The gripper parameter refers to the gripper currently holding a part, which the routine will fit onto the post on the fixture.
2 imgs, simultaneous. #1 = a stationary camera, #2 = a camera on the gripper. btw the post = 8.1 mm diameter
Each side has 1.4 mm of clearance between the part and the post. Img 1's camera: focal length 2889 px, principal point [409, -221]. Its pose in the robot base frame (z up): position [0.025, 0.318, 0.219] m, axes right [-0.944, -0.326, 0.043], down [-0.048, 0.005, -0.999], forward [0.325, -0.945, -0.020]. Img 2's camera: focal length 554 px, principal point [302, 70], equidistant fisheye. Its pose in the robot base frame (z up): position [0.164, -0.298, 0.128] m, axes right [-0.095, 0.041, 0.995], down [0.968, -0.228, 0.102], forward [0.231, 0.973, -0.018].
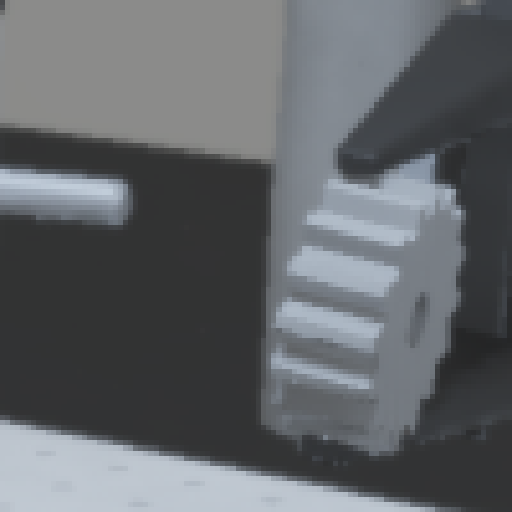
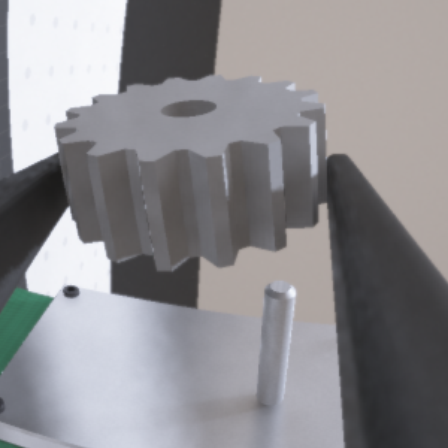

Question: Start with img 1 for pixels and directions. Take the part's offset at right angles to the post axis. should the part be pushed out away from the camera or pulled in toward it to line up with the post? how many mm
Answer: pulled in toward the camera, 23.3 mm
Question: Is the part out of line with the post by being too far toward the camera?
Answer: No
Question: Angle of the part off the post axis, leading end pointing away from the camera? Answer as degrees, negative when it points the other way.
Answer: -2
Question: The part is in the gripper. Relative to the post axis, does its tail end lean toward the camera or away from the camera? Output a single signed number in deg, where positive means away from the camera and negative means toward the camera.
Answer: 2
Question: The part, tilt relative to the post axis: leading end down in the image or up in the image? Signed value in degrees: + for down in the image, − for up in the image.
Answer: -7
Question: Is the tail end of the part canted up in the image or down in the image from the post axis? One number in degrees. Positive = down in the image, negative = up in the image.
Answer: 7
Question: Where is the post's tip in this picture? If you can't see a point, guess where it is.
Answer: [125, 204]
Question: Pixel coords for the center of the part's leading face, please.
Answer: [323, 296]
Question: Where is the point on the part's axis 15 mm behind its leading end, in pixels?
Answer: [396, 315]
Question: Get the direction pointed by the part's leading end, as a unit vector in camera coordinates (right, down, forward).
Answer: [-0.93, -0.18, 0.31]
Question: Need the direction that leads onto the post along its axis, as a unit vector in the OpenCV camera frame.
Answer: [-0.94, -0.05, 0.33]
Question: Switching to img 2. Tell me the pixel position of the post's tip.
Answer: [280, 286]
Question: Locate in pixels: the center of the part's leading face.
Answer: [198, 200]
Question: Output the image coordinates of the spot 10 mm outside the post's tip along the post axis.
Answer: [283, 254]
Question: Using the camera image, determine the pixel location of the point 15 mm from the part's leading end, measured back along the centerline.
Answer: [190, 129]
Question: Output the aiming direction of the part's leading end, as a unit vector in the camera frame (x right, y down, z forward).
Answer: [0.04, 0.97, 0.24]
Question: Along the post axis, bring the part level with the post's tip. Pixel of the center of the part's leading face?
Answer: [197, 326]
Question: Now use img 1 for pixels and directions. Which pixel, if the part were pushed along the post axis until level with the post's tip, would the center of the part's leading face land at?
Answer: [165, 278]
